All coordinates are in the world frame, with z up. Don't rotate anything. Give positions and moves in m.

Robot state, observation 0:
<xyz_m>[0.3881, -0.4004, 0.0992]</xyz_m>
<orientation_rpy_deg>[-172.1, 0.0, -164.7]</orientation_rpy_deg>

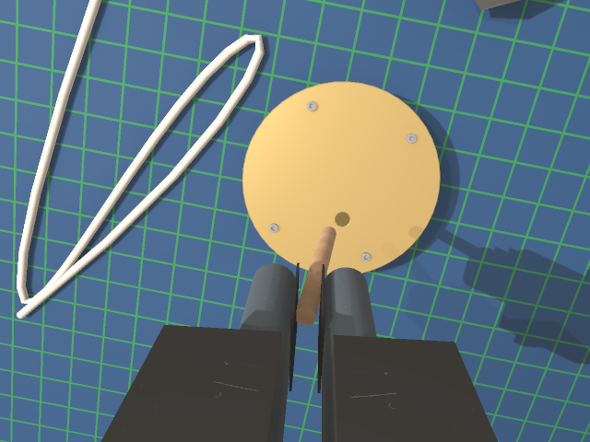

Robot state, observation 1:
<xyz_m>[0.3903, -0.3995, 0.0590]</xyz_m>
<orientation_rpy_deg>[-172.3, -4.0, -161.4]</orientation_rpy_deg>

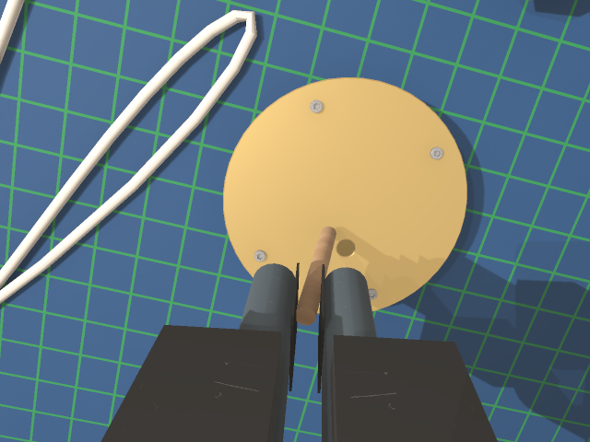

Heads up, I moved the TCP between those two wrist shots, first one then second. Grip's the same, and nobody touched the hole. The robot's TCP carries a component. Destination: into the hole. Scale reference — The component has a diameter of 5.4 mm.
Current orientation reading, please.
[-172.3, -4.0, -161.4]
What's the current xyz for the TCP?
[0.3903, -0.3995, 0.0590]
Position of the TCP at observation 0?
[0.3881, -0.4004, 0.0992]
